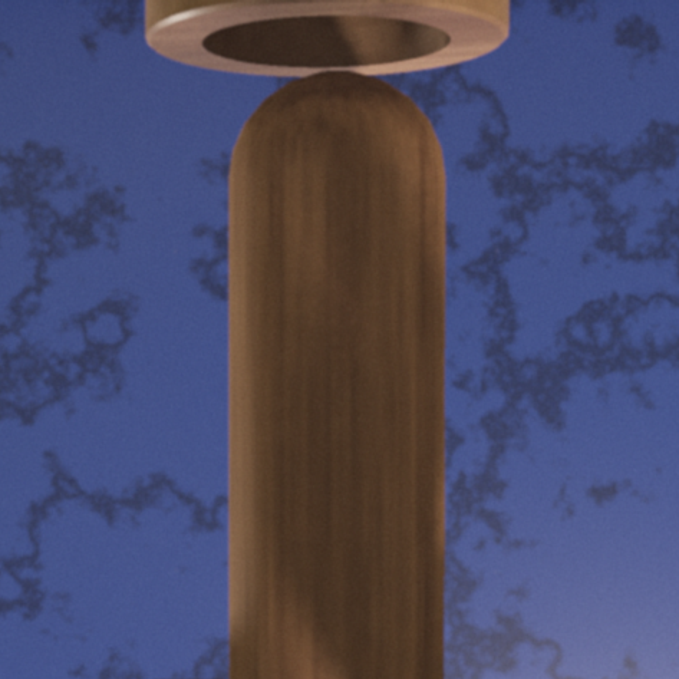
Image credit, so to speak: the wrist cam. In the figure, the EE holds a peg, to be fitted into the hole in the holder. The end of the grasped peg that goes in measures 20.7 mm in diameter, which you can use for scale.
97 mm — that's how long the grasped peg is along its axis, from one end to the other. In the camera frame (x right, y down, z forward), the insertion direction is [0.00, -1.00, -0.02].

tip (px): (336, 74)
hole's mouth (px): (325, 44)
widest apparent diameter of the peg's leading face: 43 px
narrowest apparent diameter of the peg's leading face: 8 px
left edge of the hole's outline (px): (202, 45)
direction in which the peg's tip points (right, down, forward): [0.00, -1.00, -0.02]
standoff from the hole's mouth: 3 mm
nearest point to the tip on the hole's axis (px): (325, 73)
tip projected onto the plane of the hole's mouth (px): (336, 44)

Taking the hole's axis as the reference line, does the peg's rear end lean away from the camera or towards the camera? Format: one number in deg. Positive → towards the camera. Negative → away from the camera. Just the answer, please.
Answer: 0

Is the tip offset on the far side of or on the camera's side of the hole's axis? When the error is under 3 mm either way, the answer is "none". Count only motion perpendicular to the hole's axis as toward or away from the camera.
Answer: none
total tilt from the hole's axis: 0°
